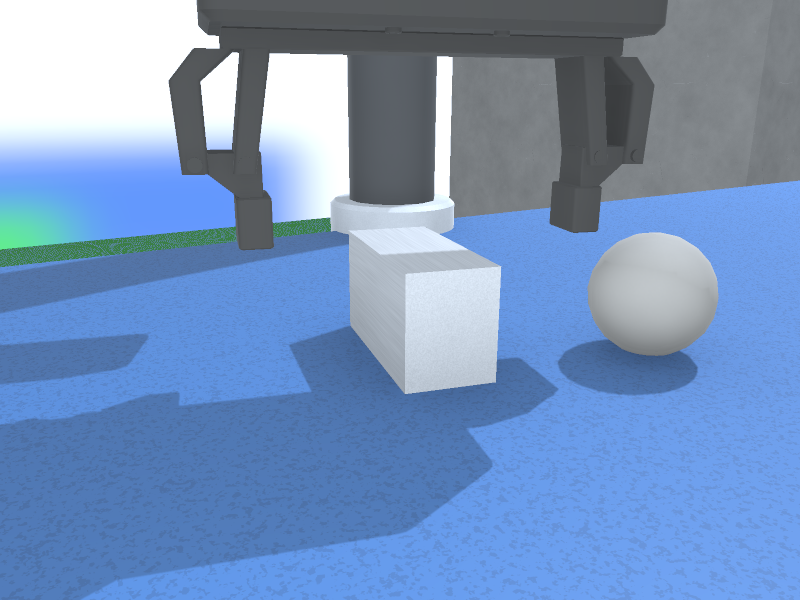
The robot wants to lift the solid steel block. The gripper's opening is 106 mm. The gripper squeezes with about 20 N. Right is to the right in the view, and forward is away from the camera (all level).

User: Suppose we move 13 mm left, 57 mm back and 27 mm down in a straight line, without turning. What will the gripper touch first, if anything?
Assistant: Nothing
